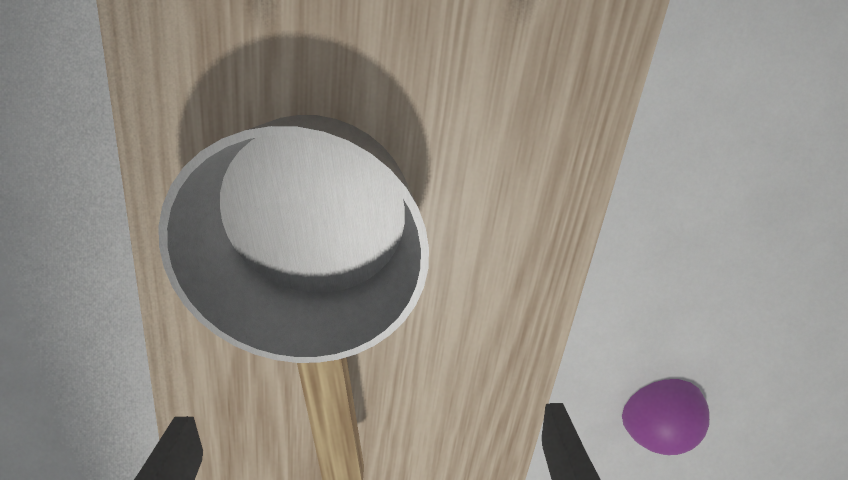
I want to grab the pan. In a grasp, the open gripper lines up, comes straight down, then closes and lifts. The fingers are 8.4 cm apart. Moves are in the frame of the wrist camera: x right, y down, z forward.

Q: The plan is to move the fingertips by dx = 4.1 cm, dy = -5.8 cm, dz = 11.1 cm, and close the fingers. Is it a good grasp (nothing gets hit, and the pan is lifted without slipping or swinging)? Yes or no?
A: Yes

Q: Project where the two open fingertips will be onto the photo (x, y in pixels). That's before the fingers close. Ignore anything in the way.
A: (395, 216) and (576, 211)
